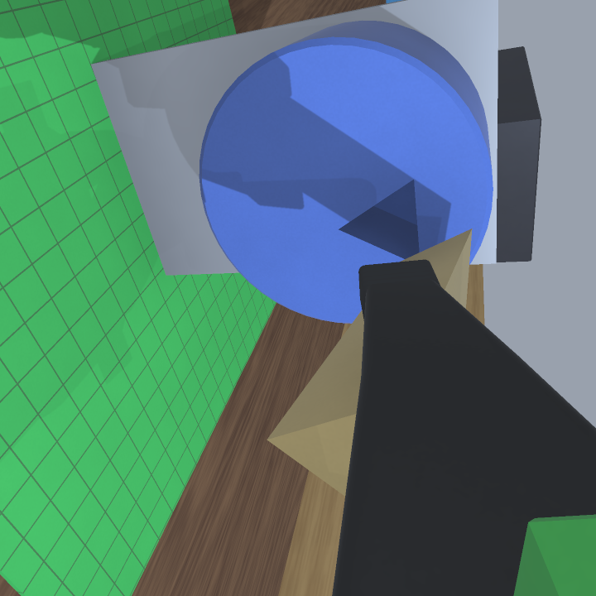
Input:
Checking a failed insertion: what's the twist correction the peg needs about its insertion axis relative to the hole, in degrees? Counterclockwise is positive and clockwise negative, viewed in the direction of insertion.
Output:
5°
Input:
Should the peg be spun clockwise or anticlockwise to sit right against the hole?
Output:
anticlockwise
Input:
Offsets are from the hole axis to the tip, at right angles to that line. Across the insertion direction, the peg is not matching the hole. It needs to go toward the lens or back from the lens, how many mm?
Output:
Toward the lens, 6.1 mm.
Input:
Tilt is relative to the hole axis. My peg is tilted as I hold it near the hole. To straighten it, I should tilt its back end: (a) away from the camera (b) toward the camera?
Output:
a
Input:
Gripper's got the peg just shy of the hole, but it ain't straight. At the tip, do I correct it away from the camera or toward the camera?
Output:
Toward
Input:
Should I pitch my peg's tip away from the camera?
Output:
No.
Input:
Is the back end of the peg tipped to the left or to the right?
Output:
left
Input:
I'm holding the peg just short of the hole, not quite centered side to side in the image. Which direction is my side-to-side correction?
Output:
Leftward.
